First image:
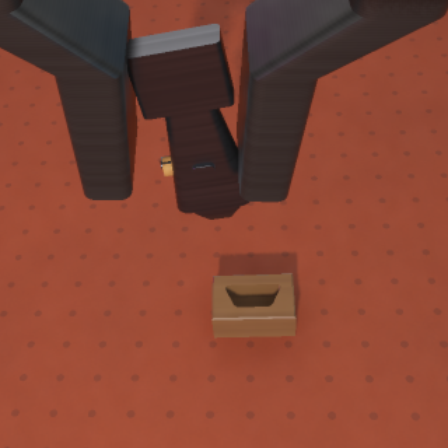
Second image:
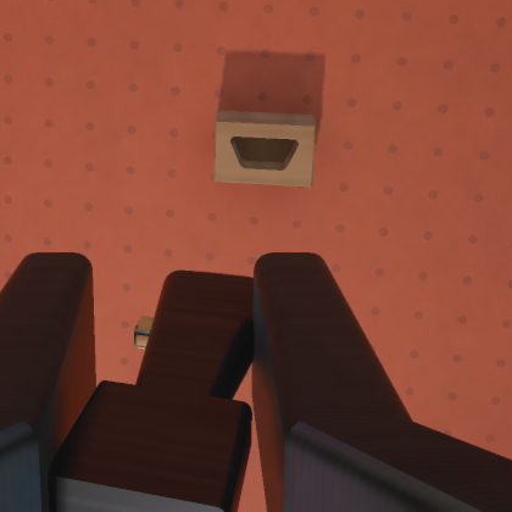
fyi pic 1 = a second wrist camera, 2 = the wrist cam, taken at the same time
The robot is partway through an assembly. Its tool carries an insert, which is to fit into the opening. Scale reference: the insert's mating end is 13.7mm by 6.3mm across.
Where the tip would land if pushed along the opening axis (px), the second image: (235, 187)
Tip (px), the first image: (220, 212)

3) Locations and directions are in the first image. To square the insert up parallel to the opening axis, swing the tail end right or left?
Right
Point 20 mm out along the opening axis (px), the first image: (250, 248)

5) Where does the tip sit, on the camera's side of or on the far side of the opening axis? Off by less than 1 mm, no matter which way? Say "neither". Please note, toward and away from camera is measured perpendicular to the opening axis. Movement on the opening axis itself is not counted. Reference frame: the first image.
Camera's side
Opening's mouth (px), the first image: (253, 295)
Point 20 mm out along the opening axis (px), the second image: (264, 185)

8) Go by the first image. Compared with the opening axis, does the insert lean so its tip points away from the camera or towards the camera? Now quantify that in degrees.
Towards, 1°

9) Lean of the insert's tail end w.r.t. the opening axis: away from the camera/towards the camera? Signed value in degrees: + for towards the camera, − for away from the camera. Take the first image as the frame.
-1
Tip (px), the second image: (224, 284)
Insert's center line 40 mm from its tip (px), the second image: (145, 482)
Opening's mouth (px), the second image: (263, 153)
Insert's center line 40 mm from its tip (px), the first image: (176, 61)
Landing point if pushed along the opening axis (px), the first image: (231, 322)

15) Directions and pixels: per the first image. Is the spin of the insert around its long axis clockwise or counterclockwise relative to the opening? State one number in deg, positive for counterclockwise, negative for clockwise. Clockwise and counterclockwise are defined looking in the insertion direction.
+1
